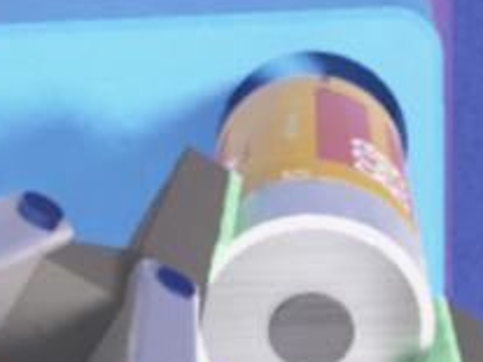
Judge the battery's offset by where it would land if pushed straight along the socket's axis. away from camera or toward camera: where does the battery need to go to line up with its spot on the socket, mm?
toward camera, 0.9 mm
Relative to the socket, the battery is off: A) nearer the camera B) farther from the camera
B
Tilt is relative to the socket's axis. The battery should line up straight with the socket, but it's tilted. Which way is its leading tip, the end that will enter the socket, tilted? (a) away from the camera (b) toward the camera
b
